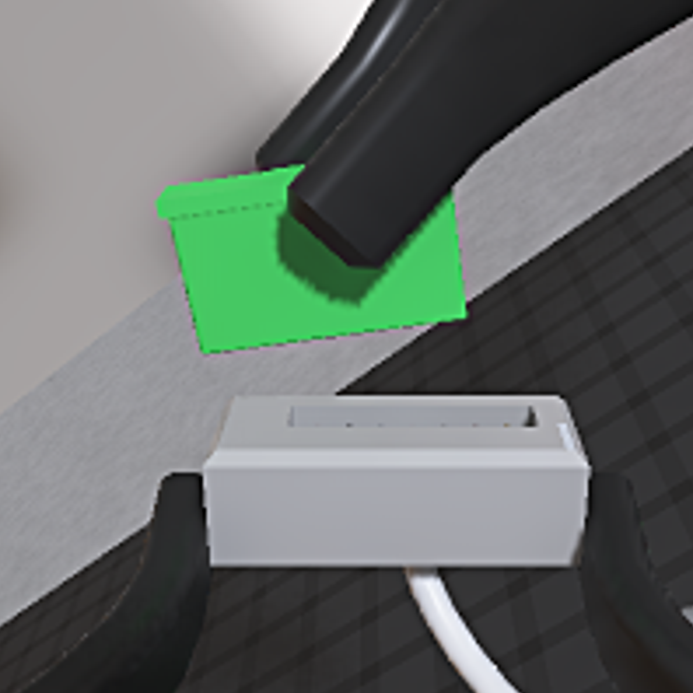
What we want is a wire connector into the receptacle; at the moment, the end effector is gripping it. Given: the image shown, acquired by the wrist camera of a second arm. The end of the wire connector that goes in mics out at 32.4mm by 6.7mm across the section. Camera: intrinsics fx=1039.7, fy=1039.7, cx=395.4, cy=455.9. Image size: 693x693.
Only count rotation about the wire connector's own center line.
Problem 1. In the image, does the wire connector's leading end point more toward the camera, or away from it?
Away
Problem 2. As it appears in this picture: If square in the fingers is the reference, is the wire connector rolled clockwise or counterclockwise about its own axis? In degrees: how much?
Clockwise, 17°
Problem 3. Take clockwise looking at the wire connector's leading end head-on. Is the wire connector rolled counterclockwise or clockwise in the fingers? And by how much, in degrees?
Counterclockwise, 17°
